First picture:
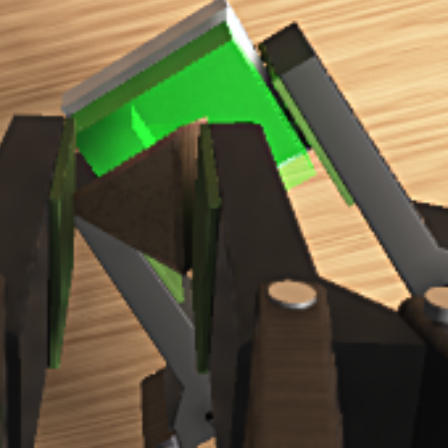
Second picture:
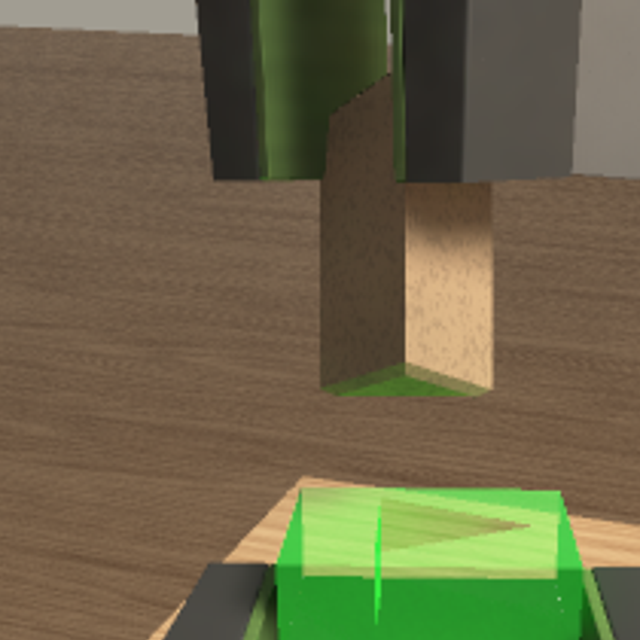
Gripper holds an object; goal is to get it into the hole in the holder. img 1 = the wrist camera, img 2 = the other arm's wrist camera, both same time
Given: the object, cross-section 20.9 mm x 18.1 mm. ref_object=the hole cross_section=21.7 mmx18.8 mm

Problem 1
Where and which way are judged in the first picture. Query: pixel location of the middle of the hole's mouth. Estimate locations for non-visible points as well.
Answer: [194, 156]
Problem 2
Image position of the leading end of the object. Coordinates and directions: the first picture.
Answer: [173, 180]
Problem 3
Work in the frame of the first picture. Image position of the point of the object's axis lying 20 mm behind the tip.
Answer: [154, 193]
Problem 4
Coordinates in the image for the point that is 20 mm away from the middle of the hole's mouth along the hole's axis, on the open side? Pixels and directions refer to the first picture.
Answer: [204, 202]
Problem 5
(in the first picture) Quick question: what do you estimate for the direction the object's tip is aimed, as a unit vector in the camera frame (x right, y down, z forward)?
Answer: [0.16, -0.13, 0.98]
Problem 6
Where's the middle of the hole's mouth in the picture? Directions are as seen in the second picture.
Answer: [430, 524]
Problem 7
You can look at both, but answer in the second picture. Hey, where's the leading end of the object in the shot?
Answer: [405, 389]
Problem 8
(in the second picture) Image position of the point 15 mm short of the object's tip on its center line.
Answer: [405, 260]
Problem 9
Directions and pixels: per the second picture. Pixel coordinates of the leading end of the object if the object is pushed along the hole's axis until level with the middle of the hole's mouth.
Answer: [405, 513]
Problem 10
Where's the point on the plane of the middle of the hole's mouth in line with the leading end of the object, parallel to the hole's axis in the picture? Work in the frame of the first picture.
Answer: [168, 146]
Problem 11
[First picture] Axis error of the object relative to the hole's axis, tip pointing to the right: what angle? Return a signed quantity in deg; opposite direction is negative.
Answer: 8
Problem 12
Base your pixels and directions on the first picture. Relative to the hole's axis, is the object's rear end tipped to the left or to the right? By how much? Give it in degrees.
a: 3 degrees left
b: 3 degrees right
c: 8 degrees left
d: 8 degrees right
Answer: c
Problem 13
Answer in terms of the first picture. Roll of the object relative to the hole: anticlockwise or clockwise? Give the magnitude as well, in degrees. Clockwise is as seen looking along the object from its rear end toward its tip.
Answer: Anticlockwise, 31 degrees
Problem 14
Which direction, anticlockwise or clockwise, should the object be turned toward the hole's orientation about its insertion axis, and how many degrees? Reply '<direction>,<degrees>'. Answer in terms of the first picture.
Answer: clockwise,31
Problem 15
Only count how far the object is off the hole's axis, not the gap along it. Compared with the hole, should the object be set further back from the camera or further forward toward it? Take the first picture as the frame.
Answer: Further back
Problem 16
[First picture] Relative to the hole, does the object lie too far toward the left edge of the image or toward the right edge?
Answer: It lies too far toward the left edge.
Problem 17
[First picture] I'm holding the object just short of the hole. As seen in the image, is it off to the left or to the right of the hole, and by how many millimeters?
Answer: To the left, 4.4 mm
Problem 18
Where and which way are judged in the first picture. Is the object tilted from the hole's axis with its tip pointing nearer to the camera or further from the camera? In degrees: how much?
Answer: Further, 20 degrees
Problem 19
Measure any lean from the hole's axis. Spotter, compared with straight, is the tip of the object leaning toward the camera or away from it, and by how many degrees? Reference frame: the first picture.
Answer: Away from the camera, 20°
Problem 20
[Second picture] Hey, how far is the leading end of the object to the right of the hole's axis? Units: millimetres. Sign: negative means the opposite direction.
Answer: -3.0
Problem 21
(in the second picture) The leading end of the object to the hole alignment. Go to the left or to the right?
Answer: Right
